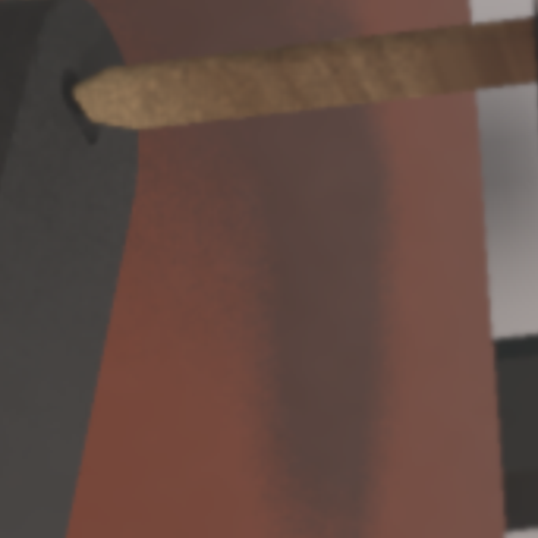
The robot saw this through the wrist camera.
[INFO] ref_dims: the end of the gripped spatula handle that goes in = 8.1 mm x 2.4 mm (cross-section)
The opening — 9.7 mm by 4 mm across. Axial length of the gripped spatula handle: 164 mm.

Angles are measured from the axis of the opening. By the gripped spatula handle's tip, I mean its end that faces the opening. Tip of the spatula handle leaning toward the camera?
No
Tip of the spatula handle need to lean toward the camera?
Yes
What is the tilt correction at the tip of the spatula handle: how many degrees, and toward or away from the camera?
4° toward the camera
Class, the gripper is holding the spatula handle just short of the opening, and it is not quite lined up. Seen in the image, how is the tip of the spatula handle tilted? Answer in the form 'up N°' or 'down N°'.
down 3°
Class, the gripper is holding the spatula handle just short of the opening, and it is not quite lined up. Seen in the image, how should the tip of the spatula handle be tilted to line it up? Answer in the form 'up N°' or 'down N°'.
up 3°
